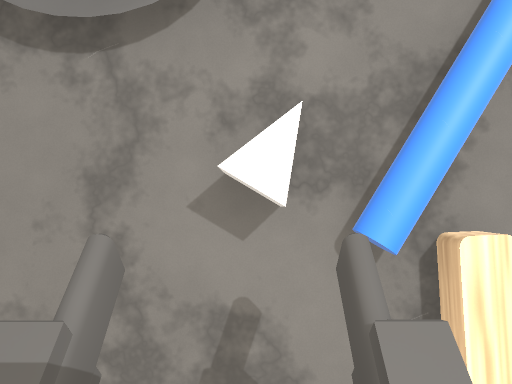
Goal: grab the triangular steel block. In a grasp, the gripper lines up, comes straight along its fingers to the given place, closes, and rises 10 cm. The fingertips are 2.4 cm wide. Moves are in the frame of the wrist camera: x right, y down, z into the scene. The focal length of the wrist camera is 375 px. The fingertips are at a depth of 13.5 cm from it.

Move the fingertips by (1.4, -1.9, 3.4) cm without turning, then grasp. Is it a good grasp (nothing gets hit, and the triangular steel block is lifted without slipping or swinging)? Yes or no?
No
